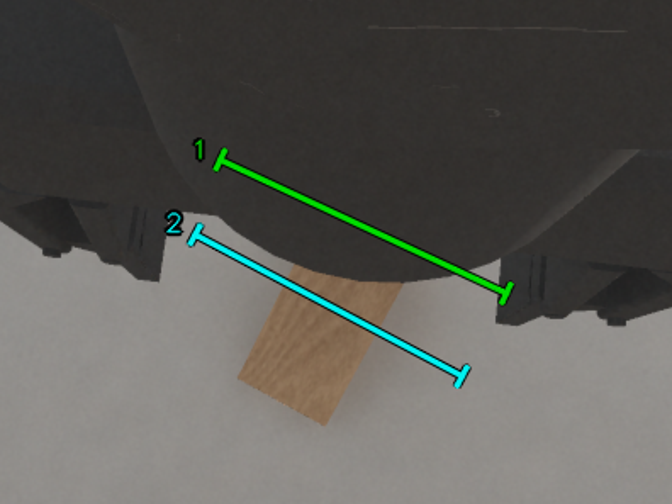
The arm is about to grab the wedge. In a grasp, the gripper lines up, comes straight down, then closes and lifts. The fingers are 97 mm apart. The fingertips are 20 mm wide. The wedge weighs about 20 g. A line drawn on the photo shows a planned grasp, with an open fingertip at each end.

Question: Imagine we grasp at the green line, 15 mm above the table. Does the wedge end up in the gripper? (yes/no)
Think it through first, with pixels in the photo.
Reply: Open fingertips: [220, 159] and [506, 293]
Way in: clear.
The fingers overlap it by 17 mm from their tips.
Width at the pads: 31 mm
Once gripped, the pads press on it head-on.
Weight: about 20 g
Center of mass: [339, 292], 19 mm horizontally from the middle of where it's gripped
The pads can hold that.
Answer: yes
